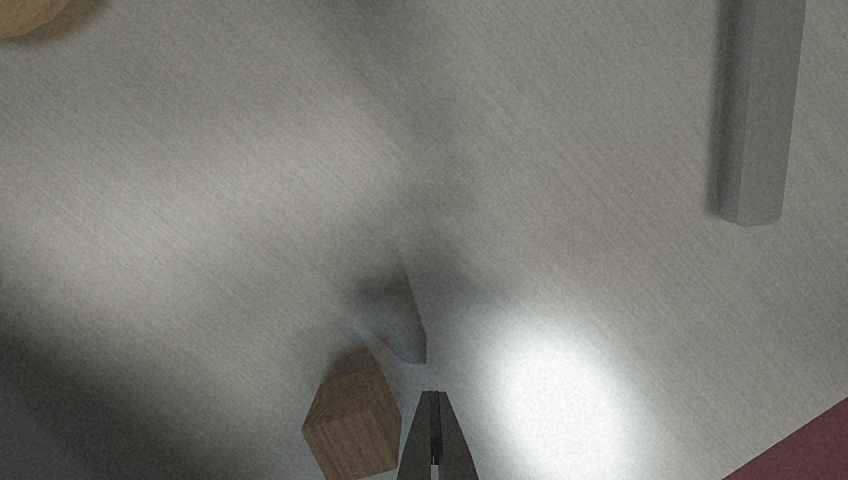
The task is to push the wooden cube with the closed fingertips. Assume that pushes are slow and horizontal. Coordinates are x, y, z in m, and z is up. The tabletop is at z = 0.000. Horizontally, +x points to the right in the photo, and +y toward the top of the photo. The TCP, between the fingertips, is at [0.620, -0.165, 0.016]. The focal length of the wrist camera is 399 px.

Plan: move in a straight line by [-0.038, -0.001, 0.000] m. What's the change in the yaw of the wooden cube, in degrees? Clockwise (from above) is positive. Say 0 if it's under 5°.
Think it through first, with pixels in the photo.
The push goes from [433, 402] to [340, 402].
In the photo, it goes mostly left.
The center of mass is at [356, 423].
The push's line passes above the center of mass.
Pushing left, above the center of mass, turns it counterclockwise.
Answer: -33
